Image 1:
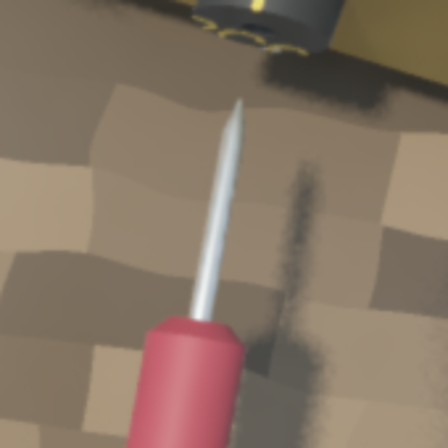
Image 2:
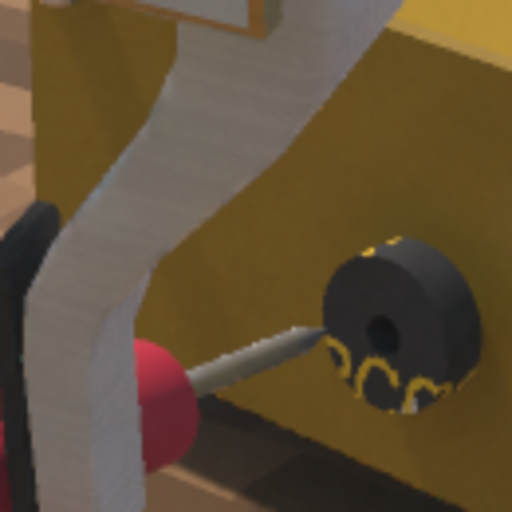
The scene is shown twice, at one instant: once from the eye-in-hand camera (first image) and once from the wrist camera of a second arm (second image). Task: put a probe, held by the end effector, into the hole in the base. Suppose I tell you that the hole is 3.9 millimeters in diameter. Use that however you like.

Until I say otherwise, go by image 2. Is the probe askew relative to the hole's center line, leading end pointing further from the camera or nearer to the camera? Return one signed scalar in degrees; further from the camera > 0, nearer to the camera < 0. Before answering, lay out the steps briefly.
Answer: Leading end at (323, 331)
20 mm back along its center line: (188, 386)
If it were straight, that would be at (163, 407)
The difference has a component of 28.4 px nearer to the camera
At about 7.93 px/mm, that's 28.4 / 7.93 = 3.6 mm
Its tail end leans asin(3.6 / 20) = 10° that way, so its leading end points further from the camera
Answer: 10
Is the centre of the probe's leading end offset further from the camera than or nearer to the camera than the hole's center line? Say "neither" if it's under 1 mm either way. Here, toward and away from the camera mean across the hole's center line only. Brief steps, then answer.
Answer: Image 2: leading end at (323, 331), hole at (383, 335)
Image 1: leading end at (240, 99), hole at (259, 30)
Let g be the gap along the axis, d the offset away from image 2's camera, and s the offset downward in image 2
s ≈ -2.5 mm
In image 2 it looks 4.5 mm out along the axis: 0.71 g + 0.7 d + 0.01 s = 4.5
In image 1 it looks 0.5 mm across the axis (right is positive): -0.92 d + 0.39 s = 0.5
Solving: g = 8.0 mm, d = -1.6 mm
Answer: nearer
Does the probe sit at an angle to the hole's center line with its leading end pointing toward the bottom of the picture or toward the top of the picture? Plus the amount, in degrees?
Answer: down, 2°
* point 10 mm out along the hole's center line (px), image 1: (227, 122)
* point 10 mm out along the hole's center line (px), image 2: (309, 371)
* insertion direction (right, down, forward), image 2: [0.65, -0.45, 0.61]
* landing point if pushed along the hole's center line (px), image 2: (383, 303)
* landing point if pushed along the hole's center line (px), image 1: (266, 23)
